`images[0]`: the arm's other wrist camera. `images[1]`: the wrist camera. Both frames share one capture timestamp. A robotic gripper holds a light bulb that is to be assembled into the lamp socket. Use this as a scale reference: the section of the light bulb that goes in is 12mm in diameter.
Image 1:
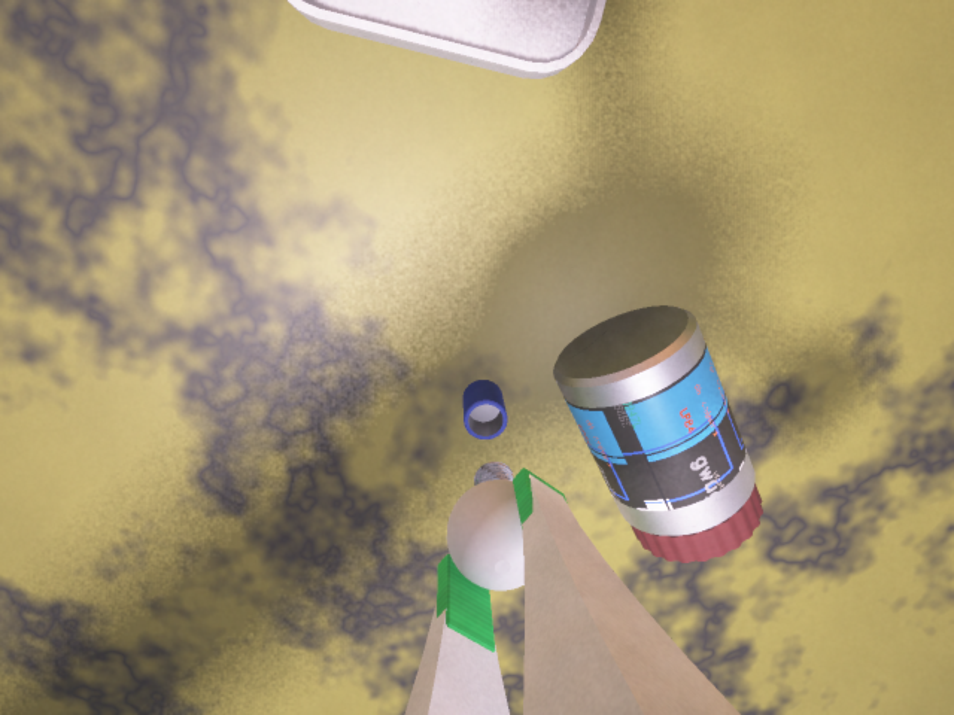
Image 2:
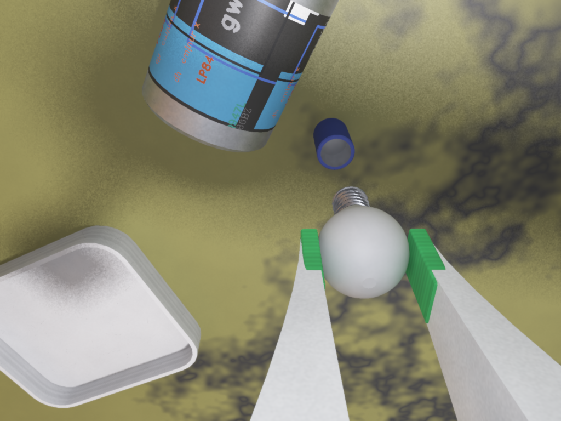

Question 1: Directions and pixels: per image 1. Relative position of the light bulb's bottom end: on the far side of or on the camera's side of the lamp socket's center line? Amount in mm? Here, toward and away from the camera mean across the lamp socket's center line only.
0.1 mm to the far side

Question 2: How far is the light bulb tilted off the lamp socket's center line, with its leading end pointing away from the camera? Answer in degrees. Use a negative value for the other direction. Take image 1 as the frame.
2

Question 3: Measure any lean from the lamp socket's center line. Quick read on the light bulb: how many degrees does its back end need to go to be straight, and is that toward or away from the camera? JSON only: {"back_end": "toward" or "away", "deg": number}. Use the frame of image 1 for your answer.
{"back_end": "away", "deg": 2}

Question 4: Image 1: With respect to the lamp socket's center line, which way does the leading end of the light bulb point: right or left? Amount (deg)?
1° right

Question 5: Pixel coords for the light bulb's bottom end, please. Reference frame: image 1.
[494, 478]

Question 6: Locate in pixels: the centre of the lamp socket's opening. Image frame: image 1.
[485, 420]

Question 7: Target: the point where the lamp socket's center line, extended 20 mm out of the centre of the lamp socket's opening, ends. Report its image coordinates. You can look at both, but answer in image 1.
[489, 447]

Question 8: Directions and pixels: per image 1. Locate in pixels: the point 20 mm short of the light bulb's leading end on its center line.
[497, 517]

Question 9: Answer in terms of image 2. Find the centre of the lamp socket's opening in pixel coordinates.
[335, 153]

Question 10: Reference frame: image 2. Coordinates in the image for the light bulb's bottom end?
[349, 200]

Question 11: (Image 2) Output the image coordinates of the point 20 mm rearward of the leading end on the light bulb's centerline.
[358, 236]

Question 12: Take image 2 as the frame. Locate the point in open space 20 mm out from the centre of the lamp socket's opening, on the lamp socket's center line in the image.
[342, 174]

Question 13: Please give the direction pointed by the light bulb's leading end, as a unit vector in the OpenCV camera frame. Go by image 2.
[0.00, -0.55, 0.83]

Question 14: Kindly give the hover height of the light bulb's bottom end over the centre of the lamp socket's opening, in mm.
39.4

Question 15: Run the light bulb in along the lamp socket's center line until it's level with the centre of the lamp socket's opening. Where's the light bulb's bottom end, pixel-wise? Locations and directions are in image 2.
[335, 152]

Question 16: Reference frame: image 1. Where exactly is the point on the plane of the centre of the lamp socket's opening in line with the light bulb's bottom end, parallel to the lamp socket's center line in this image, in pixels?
[486, 420]

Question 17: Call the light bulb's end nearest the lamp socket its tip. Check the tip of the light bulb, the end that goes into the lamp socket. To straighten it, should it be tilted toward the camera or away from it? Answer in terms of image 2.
Away from it

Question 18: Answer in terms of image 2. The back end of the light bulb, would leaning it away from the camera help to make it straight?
No
